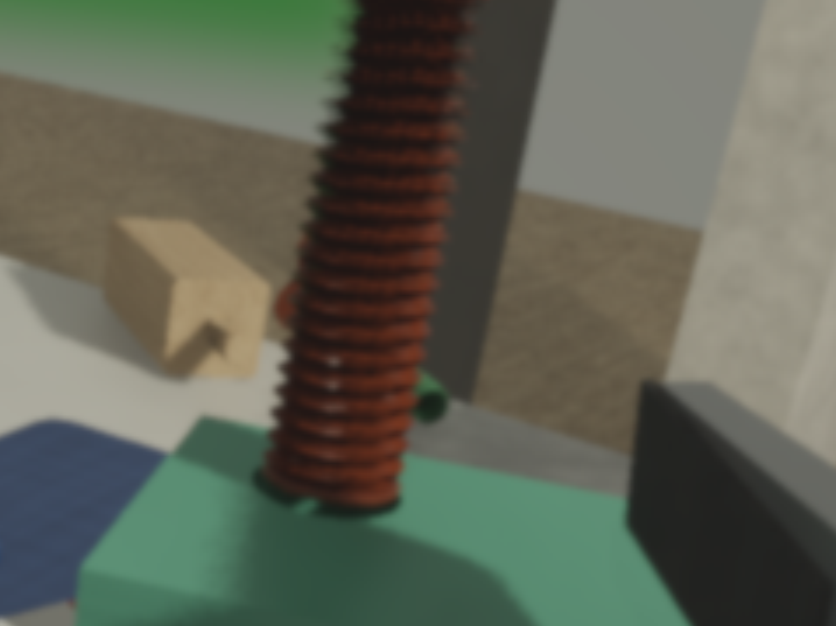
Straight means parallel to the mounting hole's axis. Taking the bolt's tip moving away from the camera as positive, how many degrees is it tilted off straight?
-3.6°
